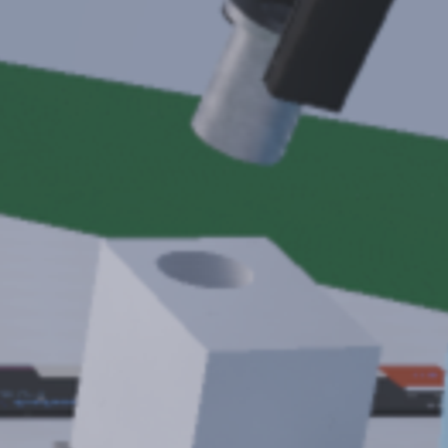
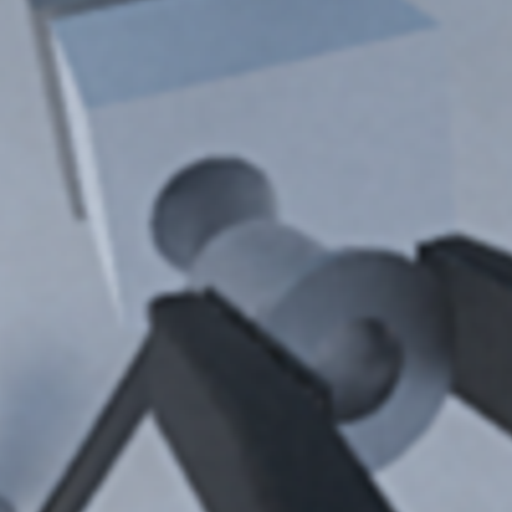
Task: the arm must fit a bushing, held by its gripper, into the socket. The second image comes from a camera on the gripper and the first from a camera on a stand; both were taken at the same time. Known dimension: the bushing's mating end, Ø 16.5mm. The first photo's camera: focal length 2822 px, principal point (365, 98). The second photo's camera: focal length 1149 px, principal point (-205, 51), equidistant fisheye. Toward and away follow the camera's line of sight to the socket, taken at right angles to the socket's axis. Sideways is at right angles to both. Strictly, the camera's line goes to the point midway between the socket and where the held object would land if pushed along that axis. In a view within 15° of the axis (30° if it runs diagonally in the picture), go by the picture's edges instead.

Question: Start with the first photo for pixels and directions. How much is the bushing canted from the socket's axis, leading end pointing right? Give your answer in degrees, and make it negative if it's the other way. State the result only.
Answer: -13
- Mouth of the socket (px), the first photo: (204, 269)
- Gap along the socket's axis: 24 mm

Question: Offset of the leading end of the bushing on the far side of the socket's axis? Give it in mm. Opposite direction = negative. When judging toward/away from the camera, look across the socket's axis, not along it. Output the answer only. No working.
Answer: 2

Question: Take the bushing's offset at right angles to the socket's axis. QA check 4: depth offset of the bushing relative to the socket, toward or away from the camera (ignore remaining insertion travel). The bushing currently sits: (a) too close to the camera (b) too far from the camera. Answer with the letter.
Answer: b
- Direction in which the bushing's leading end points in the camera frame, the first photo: [-0.38, 0.86, 0.34]
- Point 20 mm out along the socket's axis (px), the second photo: (254, 293)

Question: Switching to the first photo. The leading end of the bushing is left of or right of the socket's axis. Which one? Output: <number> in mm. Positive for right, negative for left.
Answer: 2

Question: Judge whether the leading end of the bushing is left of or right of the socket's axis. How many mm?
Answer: Right, 2 mm
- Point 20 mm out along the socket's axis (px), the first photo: (222, 162)
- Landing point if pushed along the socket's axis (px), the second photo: (206, 202)
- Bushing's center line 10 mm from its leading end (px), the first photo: (258, 89)
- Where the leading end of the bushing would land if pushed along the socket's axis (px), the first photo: (215, 267)
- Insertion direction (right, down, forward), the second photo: [0.10, -0.29, 0.95]
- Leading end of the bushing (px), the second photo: (254, 294)
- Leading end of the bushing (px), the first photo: (237, 139)
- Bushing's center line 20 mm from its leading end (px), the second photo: (334, 356)
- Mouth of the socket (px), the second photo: (215, 218)

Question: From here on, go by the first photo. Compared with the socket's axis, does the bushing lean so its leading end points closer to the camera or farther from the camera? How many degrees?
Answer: Farther, 4 deg

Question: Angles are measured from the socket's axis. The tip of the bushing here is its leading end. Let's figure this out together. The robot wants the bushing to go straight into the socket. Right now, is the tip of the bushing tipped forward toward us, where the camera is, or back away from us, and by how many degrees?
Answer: Back away from us, 4 degrees.
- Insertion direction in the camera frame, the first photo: [-0.17, 0.94, 0.30]
